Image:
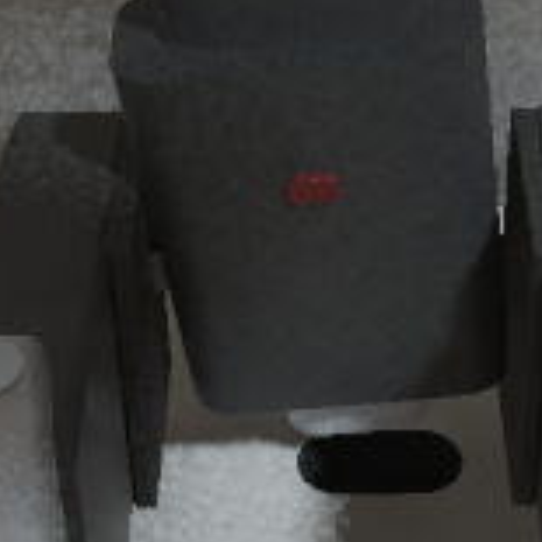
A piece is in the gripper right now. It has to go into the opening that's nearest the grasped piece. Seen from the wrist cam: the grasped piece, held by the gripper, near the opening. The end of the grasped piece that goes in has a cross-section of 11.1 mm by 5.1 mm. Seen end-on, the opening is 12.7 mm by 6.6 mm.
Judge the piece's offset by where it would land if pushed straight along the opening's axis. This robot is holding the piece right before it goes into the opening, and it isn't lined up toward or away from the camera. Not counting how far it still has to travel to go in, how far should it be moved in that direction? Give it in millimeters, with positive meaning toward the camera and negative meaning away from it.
+1.2 mm
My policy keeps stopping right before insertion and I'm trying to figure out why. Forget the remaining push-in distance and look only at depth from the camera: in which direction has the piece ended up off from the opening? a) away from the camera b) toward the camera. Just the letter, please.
a
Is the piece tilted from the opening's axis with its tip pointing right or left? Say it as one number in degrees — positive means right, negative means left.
+6
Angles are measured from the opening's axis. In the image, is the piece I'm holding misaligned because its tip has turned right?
Yes
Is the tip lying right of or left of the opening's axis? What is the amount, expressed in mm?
left, 1.5 mm
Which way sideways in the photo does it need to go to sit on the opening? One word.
right
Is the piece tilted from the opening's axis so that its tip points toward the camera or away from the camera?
away
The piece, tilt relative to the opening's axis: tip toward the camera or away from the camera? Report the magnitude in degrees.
away, 4°
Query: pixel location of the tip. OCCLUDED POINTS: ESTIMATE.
x=359, y=407
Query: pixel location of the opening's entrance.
x=379, y=461
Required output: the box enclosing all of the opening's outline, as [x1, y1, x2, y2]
[297, 429, 462, 494]
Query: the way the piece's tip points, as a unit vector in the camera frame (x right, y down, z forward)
[0.14, 0.75, 0.65]
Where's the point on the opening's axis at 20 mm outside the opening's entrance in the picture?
x=381, y=261
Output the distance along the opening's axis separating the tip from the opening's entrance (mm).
4.6 mm
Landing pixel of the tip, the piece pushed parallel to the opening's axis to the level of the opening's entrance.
x=359, y=449
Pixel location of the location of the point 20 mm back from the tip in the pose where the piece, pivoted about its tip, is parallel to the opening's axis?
x=360, y=198
